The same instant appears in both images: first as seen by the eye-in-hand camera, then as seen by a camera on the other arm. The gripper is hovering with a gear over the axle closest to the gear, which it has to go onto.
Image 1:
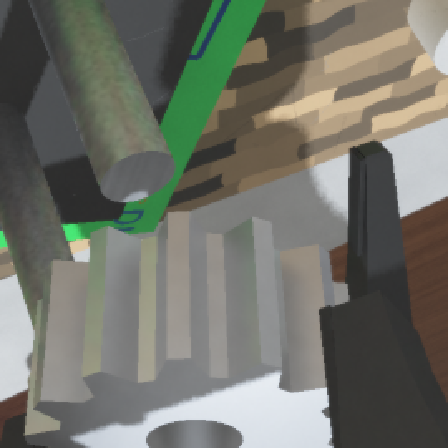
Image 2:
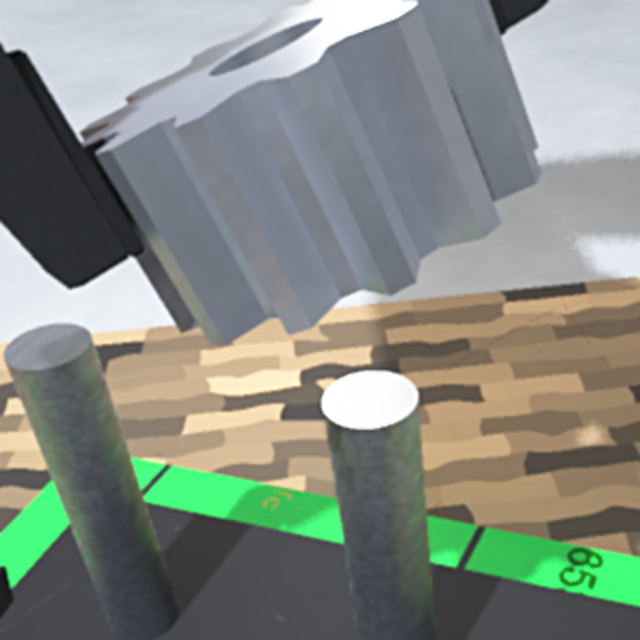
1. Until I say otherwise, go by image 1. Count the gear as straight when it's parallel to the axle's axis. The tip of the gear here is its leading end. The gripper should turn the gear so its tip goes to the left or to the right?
So the tip goes to the left.
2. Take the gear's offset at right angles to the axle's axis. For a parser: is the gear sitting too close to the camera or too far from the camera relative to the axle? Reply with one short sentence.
It is too far from the camera.
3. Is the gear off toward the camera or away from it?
away
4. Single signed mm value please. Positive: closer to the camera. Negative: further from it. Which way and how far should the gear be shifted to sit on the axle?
1.0
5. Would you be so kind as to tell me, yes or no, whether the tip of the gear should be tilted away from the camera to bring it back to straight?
No
